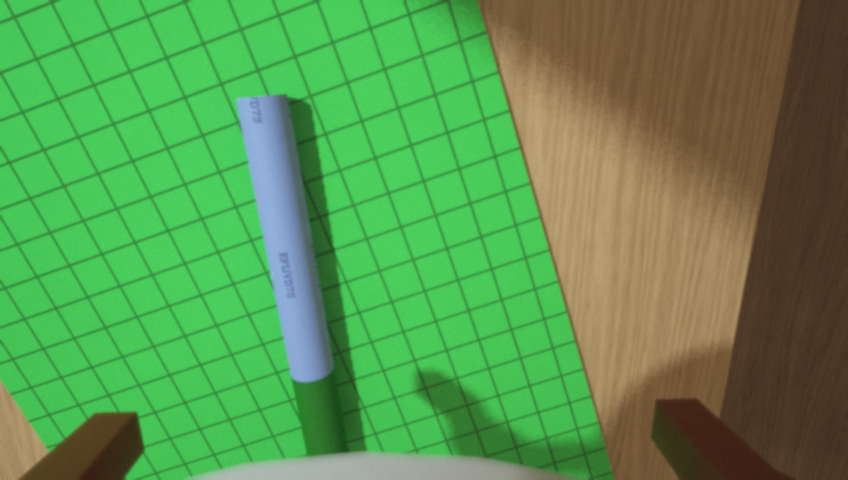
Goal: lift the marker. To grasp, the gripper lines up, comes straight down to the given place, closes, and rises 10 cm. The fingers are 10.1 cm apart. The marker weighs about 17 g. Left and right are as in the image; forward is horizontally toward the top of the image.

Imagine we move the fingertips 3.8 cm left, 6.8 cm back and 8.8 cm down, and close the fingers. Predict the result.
It's held firmly, and lifts cleanly.

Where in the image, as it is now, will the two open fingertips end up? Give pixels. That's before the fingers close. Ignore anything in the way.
(184, 436) and (437, 430)

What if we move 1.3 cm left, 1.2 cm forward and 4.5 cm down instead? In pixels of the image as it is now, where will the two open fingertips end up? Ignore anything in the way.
(170, 290) and (537, 283)

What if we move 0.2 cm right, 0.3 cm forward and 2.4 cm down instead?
(201, 356) and (618, 347)

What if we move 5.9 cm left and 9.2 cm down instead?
(108, 272) and (383, 267)

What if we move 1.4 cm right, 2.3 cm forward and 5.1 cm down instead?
(272, 244) and (629, 238)

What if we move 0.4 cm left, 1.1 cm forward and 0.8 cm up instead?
(84, 410) and (660, 396)

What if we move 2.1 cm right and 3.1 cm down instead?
(286, 352) and (677, 343)

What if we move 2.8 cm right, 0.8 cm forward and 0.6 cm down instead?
(288, 379) and (778, 368)
